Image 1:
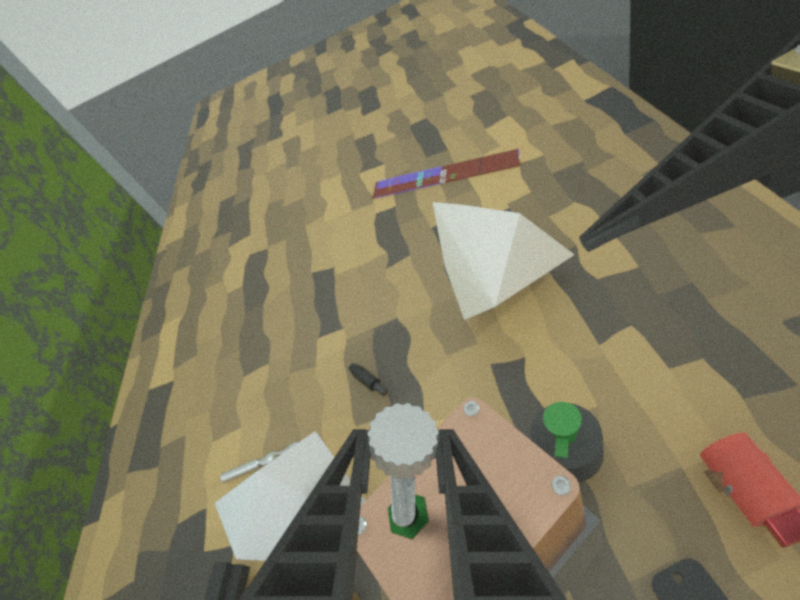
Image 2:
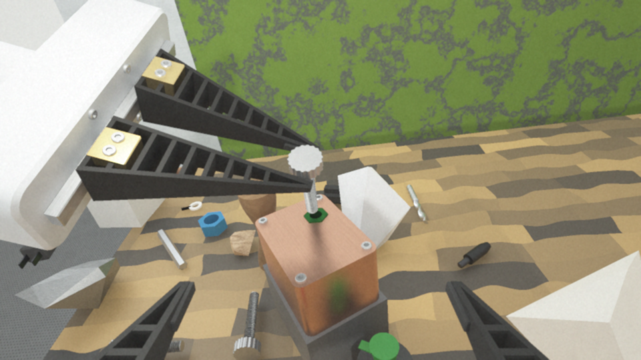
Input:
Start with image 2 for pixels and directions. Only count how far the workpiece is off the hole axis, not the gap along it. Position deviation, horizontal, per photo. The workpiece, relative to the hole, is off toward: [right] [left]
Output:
Left
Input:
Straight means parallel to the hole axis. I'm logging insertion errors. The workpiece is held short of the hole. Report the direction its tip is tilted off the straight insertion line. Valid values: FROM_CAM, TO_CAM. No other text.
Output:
FROM_CAM
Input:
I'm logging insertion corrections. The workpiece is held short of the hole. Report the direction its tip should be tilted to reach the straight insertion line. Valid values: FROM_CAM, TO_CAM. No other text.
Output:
TO_CAM
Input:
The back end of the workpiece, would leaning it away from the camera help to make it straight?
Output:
Yes
